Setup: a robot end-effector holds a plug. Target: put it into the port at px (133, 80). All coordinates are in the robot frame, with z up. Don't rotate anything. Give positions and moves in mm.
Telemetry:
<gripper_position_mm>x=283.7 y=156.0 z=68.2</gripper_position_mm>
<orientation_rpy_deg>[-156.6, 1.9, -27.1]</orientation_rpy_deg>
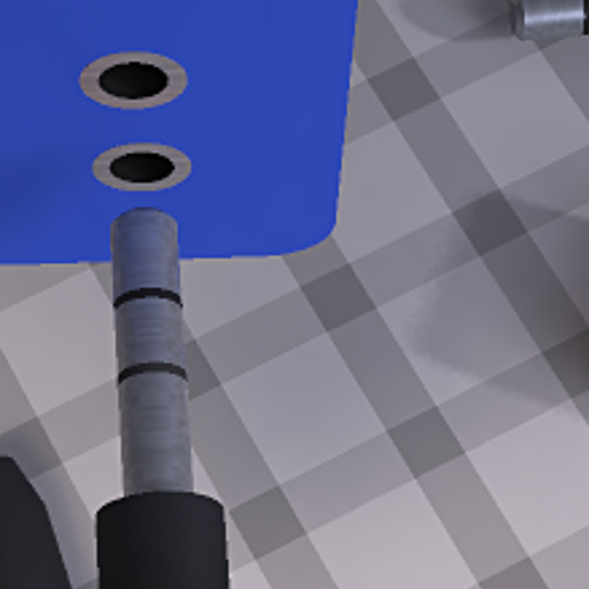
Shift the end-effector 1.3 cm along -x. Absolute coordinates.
x=270.7 y=156.0 z=68.2
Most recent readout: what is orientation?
[-156.6, 1.9, -27.1]
